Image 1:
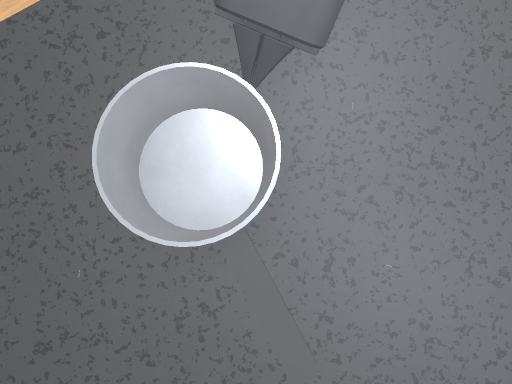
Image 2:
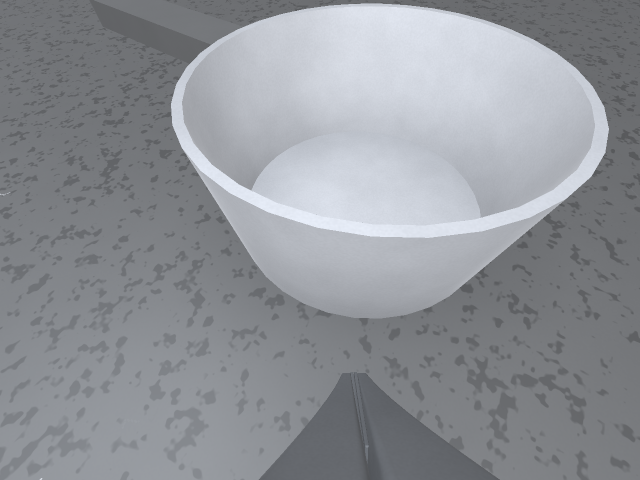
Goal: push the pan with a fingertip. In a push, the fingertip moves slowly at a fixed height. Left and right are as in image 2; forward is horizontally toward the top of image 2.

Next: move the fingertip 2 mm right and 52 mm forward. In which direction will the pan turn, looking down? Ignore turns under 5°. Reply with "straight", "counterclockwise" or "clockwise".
straight

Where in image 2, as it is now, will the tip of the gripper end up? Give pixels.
[351, 258]

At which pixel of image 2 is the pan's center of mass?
[353, 161]
